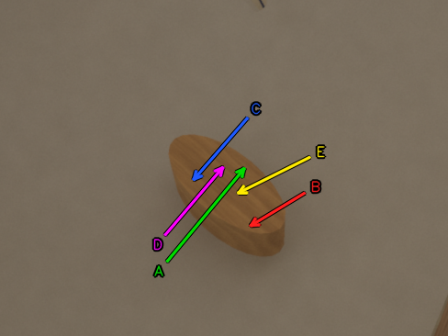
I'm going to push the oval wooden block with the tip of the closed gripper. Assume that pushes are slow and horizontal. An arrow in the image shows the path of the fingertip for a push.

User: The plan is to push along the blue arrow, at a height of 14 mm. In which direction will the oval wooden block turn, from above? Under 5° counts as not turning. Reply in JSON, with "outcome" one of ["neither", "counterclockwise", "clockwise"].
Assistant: {"outcome": "counterclockwise"}
